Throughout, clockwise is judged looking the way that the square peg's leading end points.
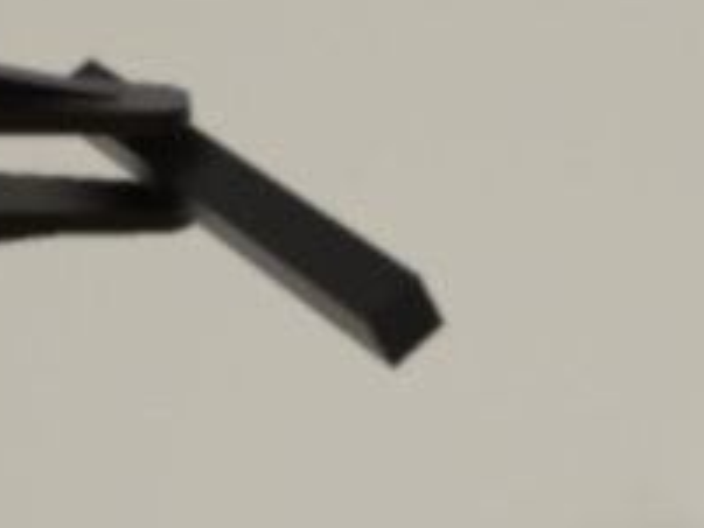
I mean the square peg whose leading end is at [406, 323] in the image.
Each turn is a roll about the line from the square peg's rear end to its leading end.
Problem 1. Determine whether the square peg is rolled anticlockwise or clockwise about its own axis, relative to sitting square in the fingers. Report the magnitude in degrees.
29.3° clockwise
